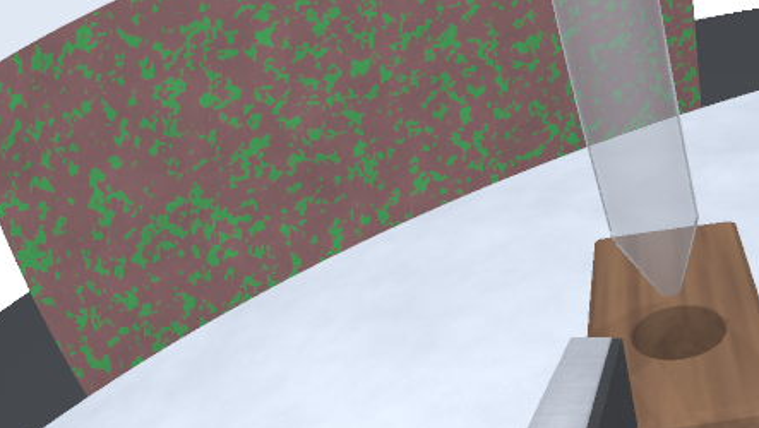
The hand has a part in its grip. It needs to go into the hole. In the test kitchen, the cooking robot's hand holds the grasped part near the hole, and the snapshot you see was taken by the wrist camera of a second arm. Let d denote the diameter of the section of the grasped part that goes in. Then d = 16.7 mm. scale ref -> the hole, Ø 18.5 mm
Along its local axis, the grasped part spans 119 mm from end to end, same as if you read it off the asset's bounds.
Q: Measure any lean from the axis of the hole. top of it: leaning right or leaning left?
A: left
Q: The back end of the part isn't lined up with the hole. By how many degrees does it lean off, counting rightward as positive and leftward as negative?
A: -5°
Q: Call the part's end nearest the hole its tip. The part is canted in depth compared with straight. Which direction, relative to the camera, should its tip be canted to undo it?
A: Toward the camera
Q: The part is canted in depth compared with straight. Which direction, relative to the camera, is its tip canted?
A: Away from the camera
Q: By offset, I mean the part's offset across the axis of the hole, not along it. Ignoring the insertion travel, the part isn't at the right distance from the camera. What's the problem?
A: It's too far from the camera.
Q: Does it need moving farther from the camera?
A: No.
